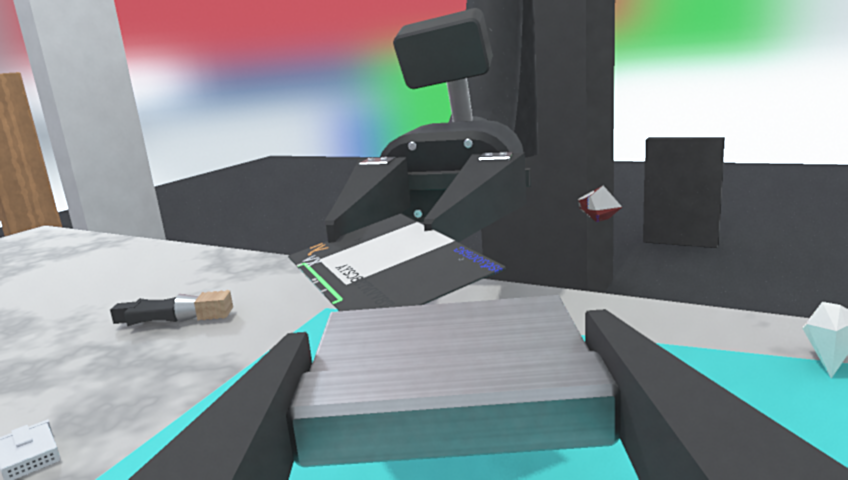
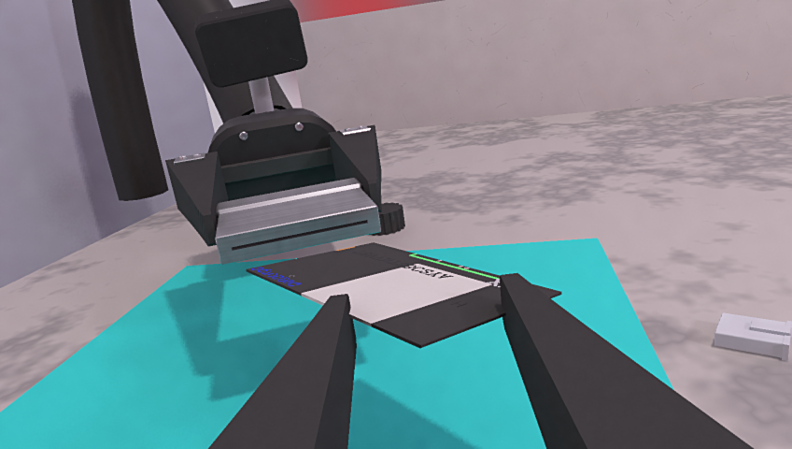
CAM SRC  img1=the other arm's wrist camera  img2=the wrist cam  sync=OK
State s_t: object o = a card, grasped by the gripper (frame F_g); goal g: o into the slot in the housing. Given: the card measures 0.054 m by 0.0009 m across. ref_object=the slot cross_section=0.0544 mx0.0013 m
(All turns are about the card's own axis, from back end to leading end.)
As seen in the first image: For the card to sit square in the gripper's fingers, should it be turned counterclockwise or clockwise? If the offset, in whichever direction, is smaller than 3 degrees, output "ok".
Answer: clockwise
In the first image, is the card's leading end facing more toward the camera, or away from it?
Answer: toward
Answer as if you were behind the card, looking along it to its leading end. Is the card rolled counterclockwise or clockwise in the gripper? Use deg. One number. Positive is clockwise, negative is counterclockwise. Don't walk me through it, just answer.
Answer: 8.1
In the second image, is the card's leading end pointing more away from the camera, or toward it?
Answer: away
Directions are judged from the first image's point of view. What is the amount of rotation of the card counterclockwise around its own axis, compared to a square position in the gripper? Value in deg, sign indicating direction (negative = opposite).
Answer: 8.1
